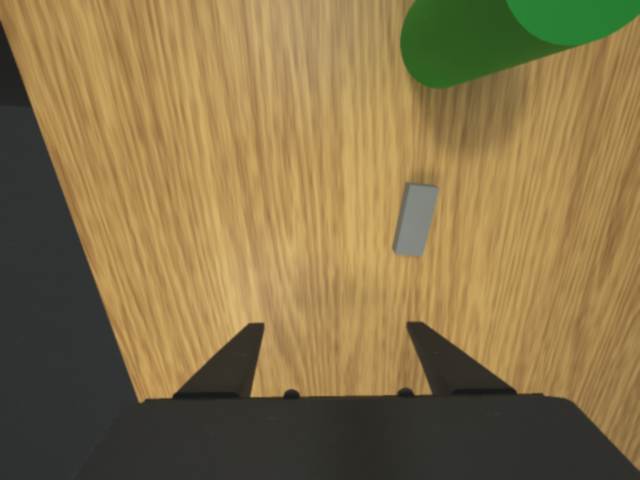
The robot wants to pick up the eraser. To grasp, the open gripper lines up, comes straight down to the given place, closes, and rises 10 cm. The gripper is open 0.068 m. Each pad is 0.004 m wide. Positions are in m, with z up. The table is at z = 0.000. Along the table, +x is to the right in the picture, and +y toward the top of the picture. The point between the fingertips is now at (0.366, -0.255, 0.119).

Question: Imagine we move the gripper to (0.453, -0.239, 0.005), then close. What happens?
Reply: It's held firmly, and lifts cleanly.

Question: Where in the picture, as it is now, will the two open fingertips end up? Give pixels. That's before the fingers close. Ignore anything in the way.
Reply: (390, 221) and (472, 221)

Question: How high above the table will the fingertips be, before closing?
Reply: 0.005 m
